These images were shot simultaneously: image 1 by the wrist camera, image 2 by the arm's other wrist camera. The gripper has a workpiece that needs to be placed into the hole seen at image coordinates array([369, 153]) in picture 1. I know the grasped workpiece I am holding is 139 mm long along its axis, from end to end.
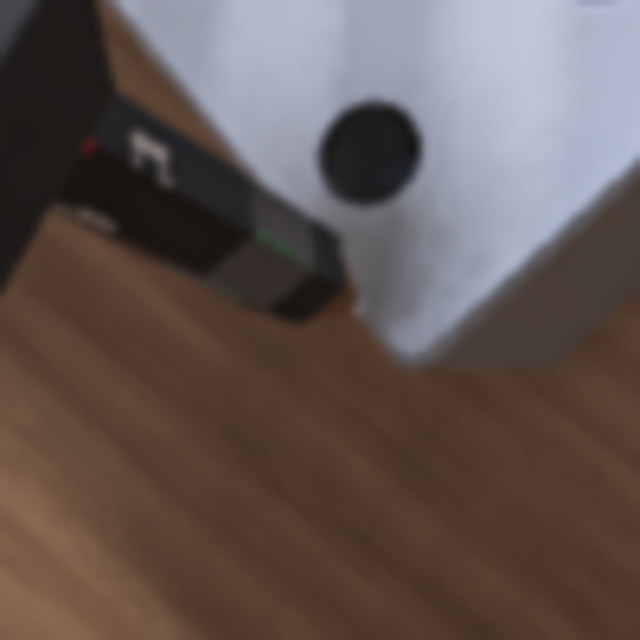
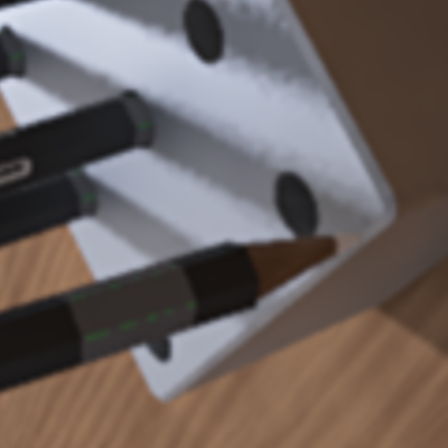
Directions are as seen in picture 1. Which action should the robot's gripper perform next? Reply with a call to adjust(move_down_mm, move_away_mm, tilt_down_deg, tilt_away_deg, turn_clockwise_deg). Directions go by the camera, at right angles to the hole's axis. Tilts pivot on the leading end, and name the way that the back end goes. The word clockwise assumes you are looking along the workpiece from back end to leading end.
adjust(-15.7, 3.1, 8, -1, 0)
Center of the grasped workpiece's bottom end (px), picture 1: (358, 307)
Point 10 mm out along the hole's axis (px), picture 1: (340, 145)
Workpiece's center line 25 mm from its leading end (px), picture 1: (281, 263)
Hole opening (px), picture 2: (295, 205)
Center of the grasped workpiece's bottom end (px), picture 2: (361, 235)
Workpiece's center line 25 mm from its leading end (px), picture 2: (212, 283)
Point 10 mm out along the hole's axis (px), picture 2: (244, 224)
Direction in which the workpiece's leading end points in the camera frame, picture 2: [0.85, -0.26, 0.46]
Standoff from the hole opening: 0.2 mm
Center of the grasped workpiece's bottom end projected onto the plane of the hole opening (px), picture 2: (362, 235)
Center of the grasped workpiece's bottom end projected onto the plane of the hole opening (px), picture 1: (358, 307)
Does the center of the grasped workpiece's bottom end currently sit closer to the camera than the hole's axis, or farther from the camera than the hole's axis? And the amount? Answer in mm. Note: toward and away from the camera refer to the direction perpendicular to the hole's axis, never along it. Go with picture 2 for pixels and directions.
13.8 mm closer
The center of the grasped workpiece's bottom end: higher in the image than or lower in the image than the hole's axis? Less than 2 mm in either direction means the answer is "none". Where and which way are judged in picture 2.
Lower
